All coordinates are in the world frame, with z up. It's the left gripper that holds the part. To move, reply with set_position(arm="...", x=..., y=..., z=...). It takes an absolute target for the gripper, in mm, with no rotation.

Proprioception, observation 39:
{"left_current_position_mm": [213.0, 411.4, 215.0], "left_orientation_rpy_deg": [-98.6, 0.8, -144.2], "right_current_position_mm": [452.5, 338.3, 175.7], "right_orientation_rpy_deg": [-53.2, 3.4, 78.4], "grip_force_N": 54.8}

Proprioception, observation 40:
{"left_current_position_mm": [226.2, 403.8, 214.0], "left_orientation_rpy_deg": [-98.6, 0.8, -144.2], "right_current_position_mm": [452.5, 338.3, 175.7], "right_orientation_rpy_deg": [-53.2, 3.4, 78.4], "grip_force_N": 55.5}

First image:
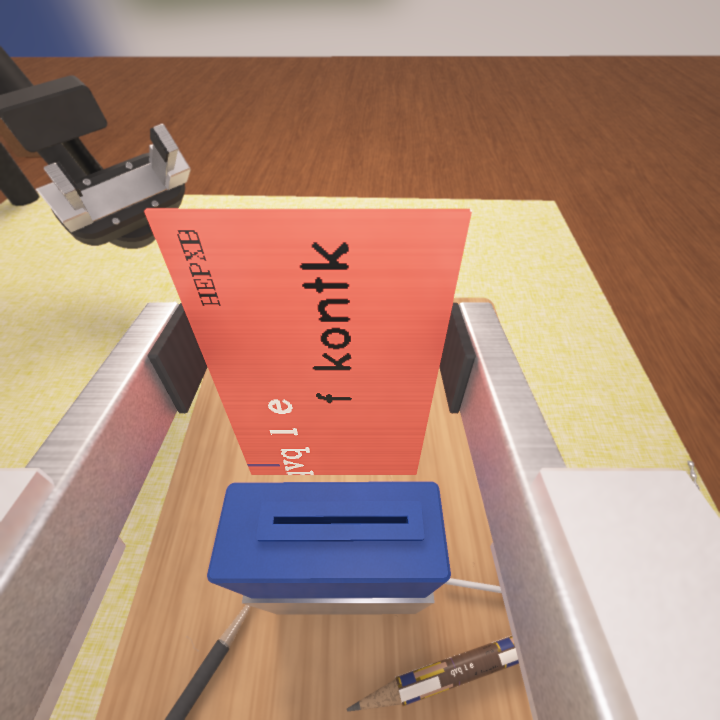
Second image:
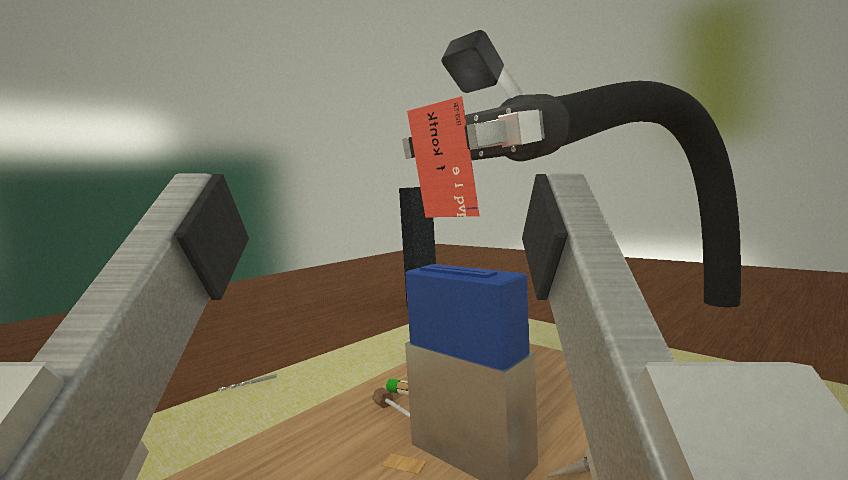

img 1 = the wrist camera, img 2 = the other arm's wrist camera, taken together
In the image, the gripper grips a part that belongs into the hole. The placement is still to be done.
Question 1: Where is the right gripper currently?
[452.5, 338.3, 175.7]
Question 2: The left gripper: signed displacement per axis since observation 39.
[13.2, -7.6, -1.0]
